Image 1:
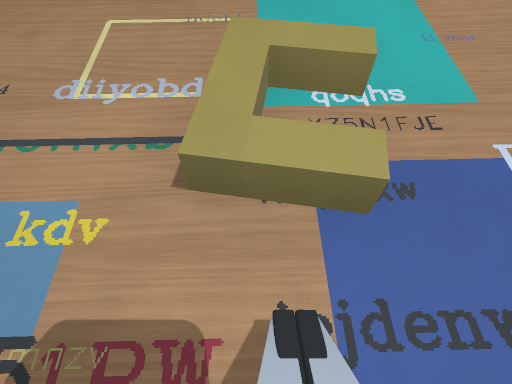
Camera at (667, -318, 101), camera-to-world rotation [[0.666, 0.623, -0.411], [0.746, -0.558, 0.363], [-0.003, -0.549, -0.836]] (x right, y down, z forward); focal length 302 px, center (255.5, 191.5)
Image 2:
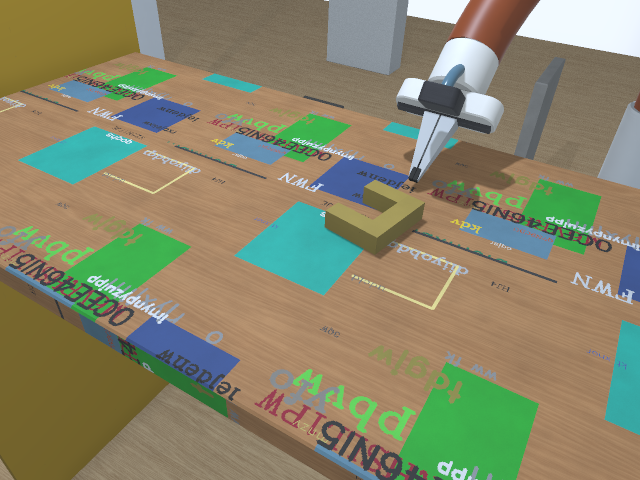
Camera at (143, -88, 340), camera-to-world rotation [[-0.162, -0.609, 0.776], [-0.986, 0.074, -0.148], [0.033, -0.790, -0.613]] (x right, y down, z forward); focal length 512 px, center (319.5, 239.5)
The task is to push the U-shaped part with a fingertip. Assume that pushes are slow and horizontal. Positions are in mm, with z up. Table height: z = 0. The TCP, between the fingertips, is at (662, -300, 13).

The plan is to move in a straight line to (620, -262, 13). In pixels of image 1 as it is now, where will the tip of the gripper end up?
(283, 158)

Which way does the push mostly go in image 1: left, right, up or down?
up

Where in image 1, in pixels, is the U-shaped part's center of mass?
(277, 100)

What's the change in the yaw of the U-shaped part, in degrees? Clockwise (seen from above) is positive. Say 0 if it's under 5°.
0

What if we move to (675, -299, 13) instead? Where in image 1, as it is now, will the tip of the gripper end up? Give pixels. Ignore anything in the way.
(333, 359)
